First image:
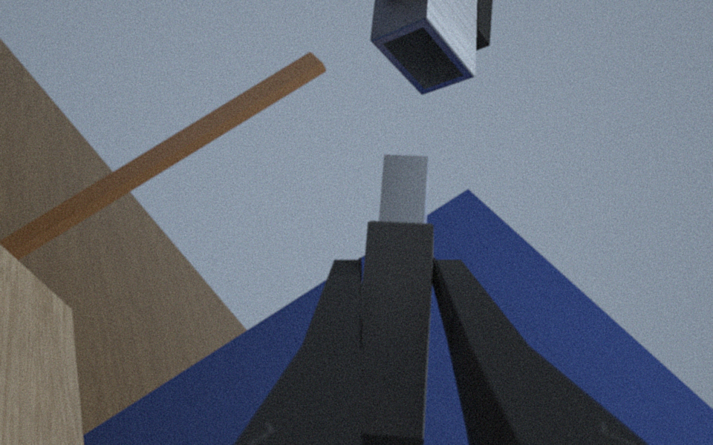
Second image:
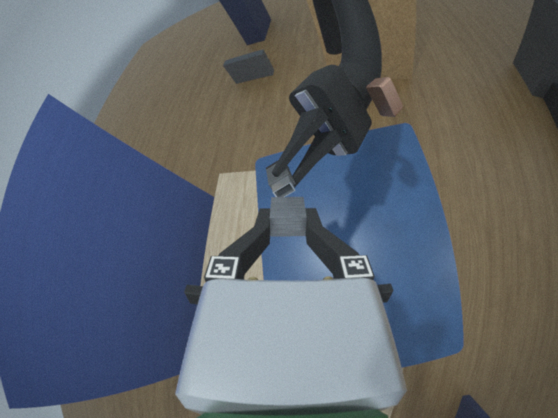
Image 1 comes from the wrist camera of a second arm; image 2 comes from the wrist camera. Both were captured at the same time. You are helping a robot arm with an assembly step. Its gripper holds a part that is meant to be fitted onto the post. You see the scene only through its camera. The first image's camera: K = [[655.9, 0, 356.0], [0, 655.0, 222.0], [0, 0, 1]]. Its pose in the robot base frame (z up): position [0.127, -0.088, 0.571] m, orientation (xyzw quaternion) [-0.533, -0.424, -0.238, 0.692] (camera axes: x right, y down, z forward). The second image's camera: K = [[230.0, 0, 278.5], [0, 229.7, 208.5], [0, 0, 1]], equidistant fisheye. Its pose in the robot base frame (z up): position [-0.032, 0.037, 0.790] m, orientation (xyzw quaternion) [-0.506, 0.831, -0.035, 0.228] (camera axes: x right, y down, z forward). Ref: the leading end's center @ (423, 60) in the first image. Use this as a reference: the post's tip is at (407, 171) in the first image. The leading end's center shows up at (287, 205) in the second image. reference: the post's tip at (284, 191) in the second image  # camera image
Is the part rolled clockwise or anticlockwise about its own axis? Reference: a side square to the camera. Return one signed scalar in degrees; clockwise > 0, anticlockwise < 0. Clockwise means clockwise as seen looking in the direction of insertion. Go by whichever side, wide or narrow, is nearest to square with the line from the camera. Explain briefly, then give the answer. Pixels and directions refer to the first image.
Across its leading end, its midline runs from (397, 70) to (452, 49)
Square to the camera, that would run from (392, 58) to (456, 61)
So it's rolled about 33° clockwise
Final answer: 33
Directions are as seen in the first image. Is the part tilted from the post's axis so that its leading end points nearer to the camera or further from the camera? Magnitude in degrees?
8° nearer
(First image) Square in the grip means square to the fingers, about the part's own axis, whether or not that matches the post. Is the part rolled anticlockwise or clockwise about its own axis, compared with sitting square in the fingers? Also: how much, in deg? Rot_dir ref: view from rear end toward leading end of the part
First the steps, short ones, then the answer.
Across its leading end, its midline runs from (397, 70) to (452, 49)
Square in the fingers, that would run from (397, 70) to (452, 49)
So it's rolled about 0°
Final answer: 0°
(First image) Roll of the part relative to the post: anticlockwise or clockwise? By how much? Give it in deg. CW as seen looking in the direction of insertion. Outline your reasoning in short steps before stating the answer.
Across its leading end, its midline runs from (397, 70) to (452, 49)
Matched to the post, that would run from (392, 59) to (456, 60)
So it's rolled about 30° clockwise
Final answer: 30° clockwise
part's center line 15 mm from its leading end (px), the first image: (426, 16)
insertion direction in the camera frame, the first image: [-0.09, 0.95, -0.31]
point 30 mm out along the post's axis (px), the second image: (288, 206)
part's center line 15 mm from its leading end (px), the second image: (287, 216)
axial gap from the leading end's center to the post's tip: 31.7 mm
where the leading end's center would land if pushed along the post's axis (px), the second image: (282, 189)
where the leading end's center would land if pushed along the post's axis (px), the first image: (416, 171)
